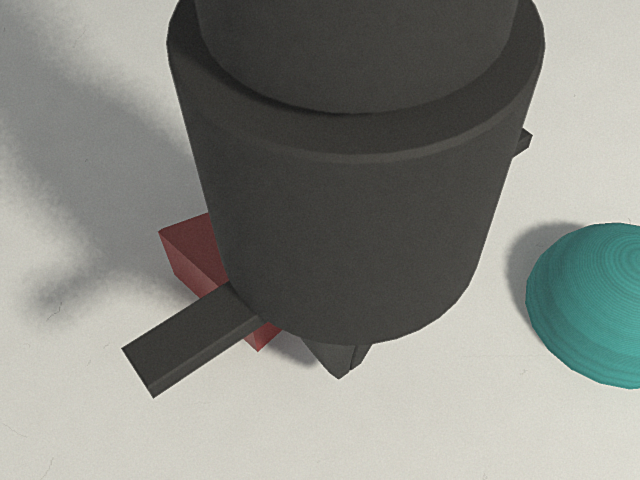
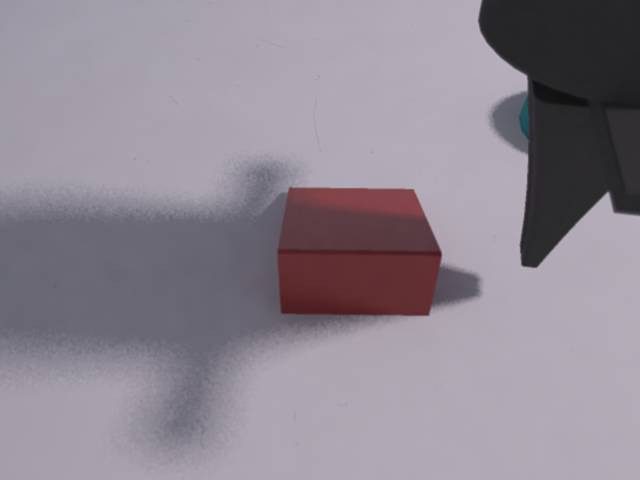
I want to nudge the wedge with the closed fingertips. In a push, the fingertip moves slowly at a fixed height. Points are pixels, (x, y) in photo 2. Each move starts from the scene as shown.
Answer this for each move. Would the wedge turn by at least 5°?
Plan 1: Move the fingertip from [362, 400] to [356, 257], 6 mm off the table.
No
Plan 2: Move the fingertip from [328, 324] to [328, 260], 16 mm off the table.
Yes
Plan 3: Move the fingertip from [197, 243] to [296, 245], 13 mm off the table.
No
